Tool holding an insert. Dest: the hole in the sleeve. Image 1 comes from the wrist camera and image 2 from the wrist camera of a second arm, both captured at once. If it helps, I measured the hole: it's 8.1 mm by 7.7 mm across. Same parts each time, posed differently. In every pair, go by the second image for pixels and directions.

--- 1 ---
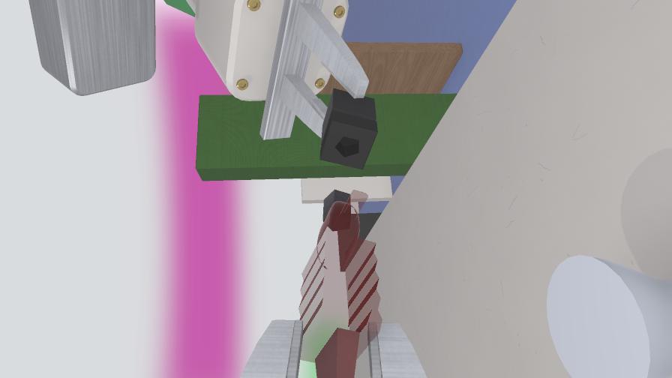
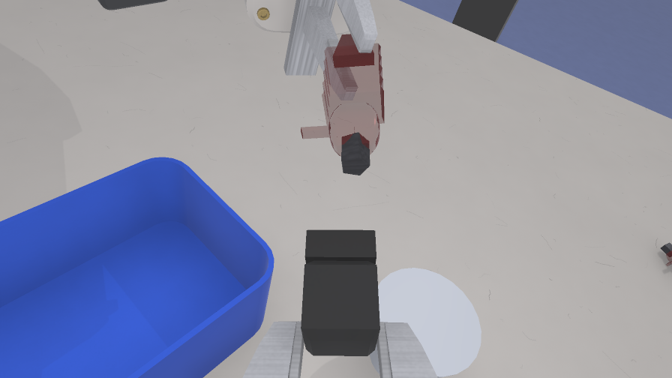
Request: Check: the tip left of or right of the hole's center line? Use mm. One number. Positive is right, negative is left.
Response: +4
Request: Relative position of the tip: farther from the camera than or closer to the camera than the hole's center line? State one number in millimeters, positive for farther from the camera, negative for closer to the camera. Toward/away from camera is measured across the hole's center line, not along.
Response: -2
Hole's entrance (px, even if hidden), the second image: (340, 244)

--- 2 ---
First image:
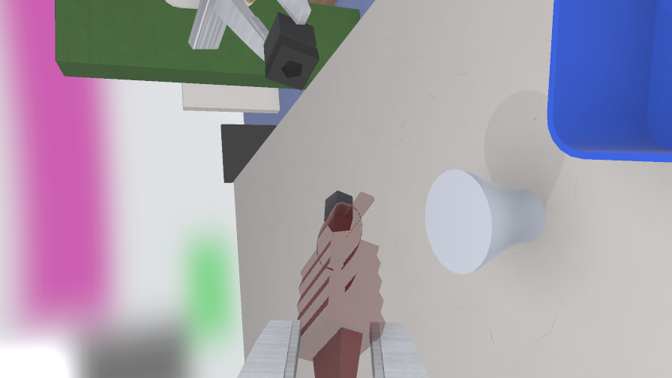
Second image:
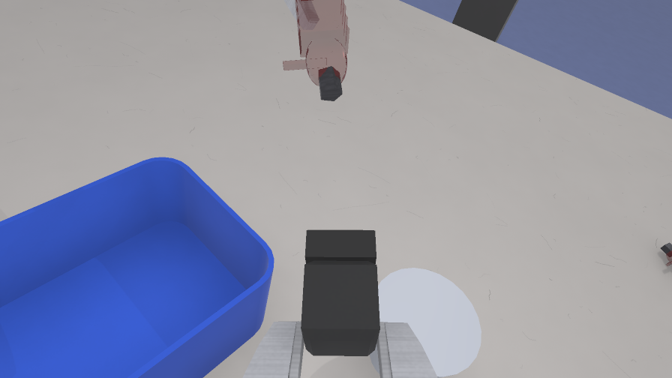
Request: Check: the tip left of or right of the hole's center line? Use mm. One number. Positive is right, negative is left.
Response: -3
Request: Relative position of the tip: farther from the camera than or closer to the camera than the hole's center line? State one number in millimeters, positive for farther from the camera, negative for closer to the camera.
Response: +8
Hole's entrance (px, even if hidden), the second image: (340, 244)
